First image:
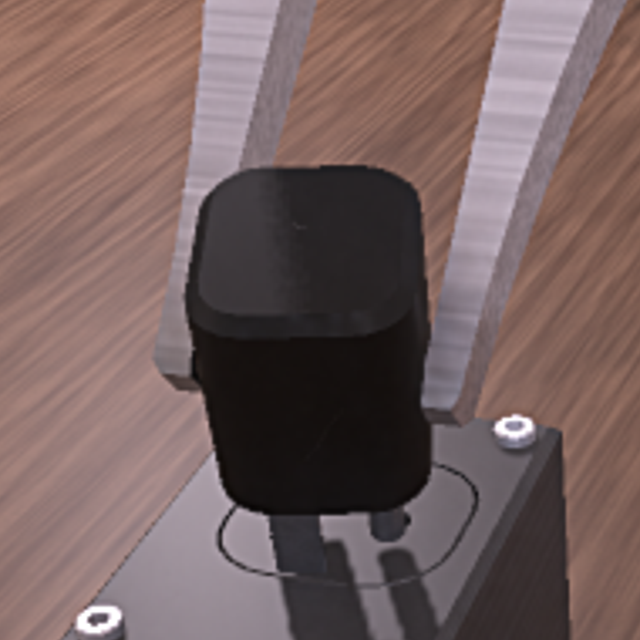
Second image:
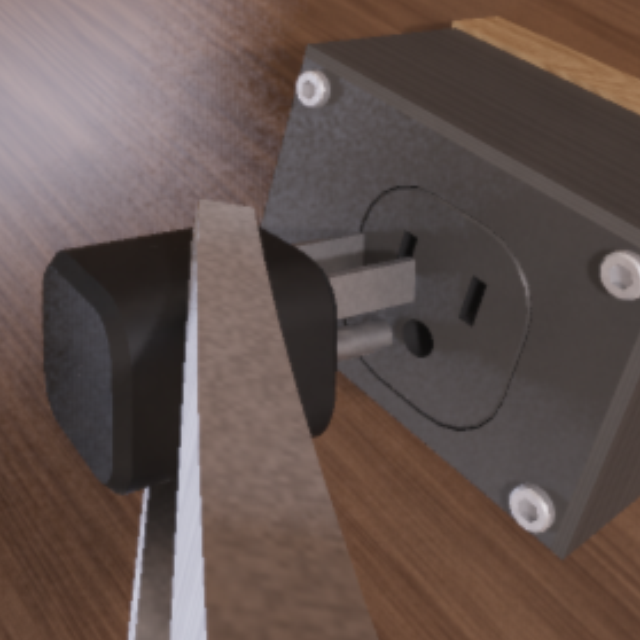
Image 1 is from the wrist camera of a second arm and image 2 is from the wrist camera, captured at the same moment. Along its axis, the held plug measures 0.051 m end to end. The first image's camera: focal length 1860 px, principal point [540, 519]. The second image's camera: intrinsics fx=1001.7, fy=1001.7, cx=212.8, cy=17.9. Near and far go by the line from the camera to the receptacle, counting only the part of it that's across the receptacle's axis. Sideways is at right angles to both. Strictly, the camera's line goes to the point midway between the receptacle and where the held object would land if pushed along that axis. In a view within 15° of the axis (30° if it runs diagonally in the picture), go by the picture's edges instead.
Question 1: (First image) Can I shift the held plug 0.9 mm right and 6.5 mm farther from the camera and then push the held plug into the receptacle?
No. Tilt the held plug's tail end 14° farther from the camera, pivoting on its tip. Turn it 16° clockwise, as seen from its tail end. Then make that move, and slide it straight in.
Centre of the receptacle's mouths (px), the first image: [349, 516]
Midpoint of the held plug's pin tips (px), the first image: [344, 532]
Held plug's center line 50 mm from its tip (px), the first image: [304, 240]
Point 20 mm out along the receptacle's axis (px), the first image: [333, 389]
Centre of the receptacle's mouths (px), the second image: [428, 306]
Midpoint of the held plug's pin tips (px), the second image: [386, 296]
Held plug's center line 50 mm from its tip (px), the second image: [78, 367]
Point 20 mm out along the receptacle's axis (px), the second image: [340, 342]
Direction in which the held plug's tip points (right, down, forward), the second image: [0.88, -0.06, 0.46]
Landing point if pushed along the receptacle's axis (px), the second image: [393, 293]
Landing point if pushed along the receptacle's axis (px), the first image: [345, 543]

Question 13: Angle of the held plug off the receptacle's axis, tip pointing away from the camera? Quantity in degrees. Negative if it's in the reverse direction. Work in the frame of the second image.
-13

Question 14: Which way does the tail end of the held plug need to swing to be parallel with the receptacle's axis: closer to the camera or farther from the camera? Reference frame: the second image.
Closer
